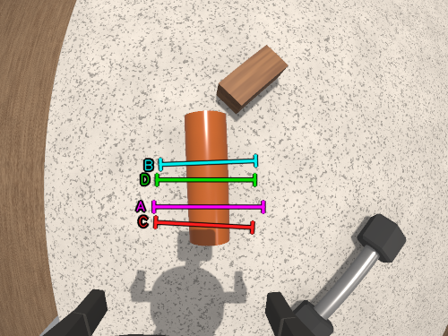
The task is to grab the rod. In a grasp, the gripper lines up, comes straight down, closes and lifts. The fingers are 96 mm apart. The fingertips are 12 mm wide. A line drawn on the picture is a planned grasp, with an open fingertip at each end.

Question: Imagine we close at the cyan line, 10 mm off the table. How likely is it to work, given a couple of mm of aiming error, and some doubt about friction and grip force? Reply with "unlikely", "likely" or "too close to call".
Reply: likely
